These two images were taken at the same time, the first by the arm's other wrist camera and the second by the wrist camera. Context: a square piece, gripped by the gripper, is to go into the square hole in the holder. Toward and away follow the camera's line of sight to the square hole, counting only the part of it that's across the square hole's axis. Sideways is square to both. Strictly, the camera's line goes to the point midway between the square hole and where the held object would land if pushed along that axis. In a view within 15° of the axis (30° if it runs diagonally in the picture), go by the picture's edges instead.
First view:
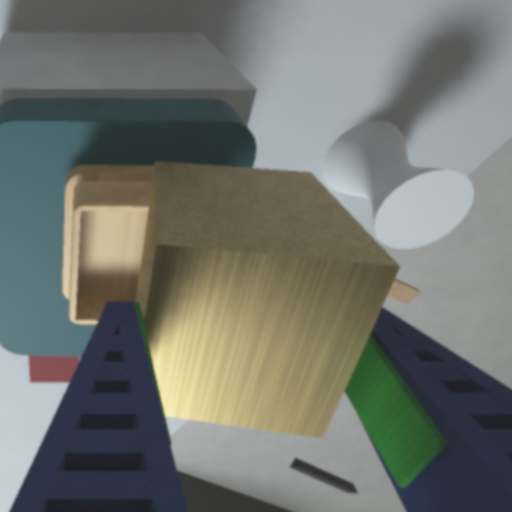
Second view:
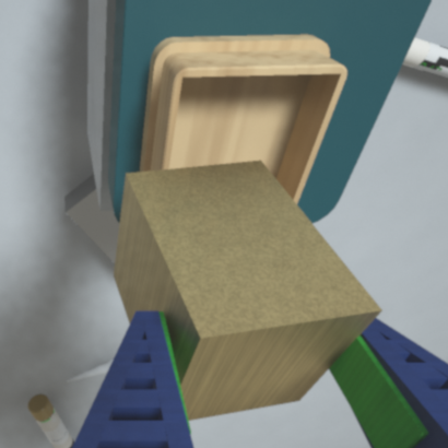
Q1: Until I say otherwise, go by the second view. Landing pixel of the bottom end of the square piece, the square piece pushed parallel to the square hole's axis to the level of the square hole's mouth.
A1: (174, 210)
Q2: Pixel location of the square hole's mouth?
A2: (241, 155)
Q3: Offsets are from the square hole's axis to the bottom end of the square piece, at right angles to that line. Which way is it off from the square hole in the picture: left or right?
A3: Left
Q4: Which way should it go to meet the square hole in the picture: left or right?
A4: Right
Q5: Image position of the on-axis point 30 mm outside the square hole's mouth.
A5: (290, 220)
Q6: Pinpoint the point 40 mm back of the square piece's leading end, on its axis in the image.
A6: (246, 352)
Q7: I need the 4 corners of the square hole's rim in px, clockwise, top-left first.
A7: (182, 77), (341, 73), (287, 216), (161, 220)
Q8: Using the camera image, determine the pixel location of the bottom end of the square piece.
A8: (179, 223)
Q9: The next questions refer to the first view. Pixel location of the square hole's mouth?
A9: (143, 271)
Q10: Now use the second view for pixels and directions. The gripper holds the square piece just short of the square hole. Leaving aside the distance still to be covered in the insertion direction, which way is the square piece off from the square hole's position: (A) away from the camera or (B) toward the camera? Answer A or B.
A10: A
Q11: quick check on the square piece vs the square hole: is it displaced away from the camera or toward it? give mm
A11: away from the camera, 3.5 mm
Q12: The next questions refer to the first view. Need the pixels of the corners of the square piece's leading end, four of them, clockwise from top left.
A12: (155, 161), (310, 171), (269, 304), (137, 289)
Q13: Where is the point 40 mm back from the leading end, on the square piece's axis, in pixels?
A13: (241, 330)
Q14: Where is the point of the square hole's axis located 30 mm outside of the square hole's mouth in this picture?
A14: (159, 351)
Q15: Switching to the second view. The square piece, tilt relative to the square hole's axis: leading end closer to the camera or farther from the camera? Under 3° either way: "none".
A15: Closer
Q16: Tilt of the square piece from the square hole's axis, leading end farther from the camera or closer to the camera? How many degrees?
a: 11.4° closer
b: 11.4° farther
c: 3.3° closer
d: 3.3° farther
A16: a
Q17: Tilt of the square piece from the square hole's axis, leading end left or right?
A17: Left
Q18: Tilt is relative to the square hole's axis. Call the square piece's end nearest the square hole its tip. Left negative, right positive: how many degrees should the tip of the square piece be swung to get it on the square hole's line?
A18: 2.2°
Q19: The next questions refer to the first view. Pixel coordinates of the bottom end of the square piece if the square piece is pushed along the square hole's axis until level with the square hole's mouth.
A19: (209, 222)
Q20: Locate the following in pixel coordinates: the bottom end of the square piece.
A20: (215, 236)
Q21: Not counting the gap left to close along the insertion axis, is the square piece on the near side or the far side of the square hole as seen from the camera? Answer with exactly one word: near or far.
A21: near
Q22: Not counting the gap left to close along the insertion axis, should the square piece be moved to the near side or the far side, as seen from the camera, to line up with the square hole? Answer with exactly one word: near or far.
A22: far
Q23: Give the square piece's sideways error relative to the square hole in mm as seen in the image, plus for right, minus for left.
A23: +18.6 mm
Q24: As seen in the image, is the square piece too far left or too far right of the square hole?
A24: Too far right
